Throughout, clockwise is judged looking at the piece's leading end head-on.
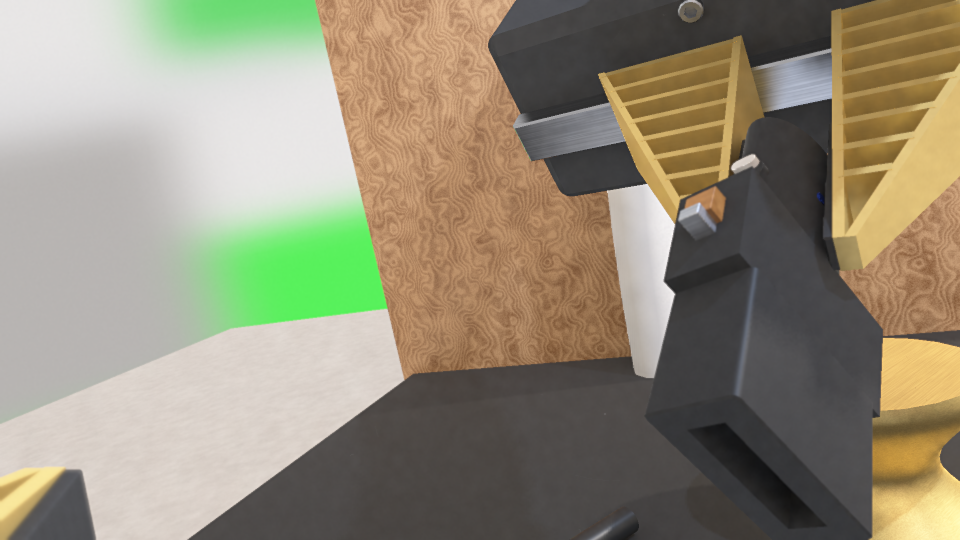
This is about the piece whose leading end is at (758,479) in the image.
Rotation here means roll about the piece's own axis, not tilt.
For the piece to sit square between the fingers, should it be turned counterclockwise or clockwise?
clockwise
